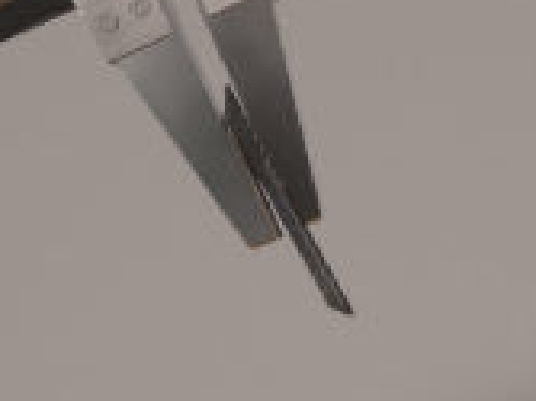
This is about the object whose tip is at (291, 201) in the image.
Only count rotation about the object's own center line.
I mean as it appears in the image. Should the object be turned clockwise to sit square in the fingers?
yes
